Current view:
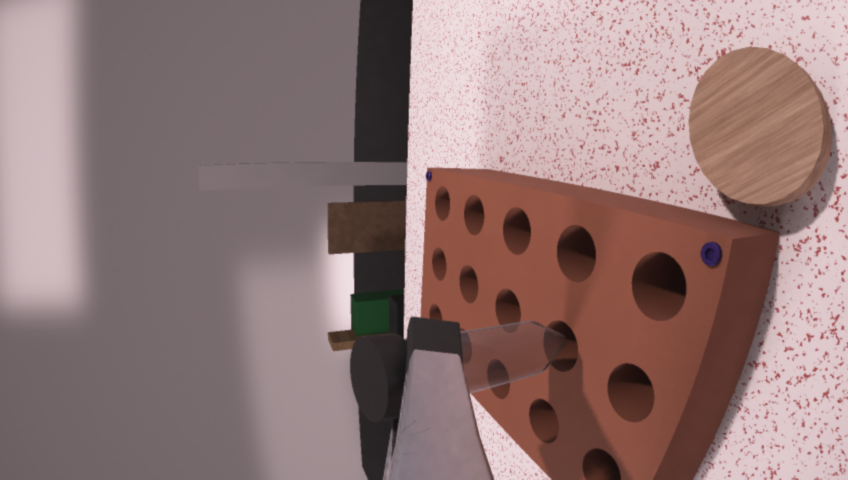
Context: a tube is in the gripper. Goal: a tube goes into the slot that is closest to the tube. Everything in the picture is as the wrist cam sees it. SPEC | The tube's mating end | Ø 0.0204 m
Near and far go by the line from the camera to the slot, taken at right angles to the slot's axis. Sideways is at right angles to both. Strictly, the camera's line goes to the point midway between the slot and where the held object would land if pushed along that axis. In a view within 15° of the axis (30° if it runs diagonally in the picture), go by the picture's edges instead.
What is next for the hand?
Swing the tube's rear end 11 deg away from the camera, pivoting on its leading end. Move the tube 2 mm down in the image and 4 mm away from the camera. Then slide it straight in.
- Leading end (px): [561, 340]
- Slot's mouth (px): [559, 346]
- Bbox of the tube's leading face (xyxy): [556, 334, 566, 346]
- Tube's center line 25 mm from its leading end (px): [519, 350]
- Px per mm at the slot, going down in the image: 2.4
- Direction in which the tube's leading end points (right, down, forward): [0.84, 0.02, 0.55]
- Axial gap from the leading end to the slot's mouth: 2 mm
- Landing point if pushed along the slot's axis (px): [565, 339]
